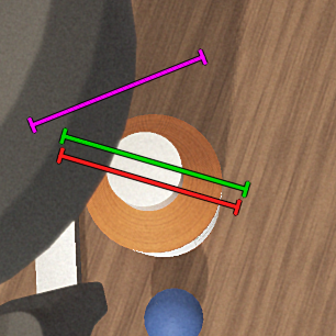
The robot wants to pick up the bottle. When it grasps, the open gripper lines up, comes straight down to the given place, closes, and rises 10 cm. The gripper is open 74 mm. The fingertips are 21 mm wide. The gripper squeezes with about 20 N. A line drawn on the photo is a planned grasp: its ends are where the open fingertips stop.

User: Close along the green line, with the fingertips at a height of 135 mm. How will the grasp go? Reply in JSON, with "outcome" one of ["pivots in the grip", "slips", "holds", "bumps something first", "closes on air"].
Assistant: {"outcome": "holds"}
